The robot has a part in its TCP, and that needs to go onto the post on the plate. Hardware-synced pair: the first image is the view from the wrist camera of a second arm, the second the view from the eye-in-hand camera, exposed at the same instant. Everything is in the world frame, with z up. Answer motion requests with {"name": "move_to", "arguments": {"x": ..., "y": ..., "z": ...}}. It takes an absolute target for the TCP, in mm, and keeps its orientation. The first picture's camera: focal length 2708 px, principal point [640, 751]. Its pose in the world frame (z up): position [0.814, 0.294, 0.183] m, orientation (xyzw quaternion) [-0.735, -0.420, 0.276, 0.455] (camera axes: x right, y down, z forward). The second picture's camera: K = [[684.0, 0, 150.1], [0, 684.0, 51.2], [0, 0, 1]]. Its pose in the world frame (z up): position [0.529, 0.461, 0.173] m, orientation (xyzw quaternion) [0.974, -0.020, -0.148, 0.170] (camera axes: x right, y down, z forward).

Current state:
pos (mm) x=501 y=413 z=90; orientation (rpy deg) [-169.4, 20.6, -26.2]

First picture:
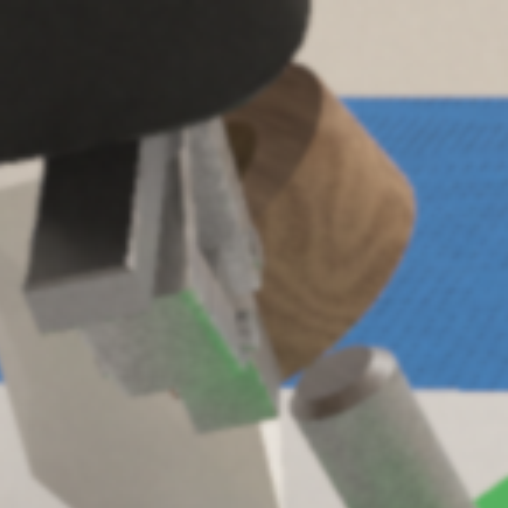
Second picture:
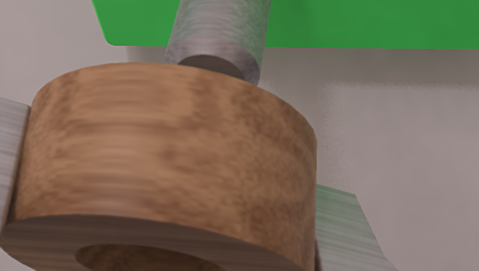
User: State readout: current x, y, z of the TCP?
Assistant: x=501 y=413 z=90
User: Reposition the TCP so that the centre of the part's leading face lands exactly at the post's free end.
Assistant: {"name": "move_to", "arguments": {"x": 504, "y": 417, "z": 79}}
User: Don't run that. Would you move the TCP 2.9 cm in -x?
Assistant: {"name": "move_to", "arguments": {"x": 472, "y": 413, "z": 90}}
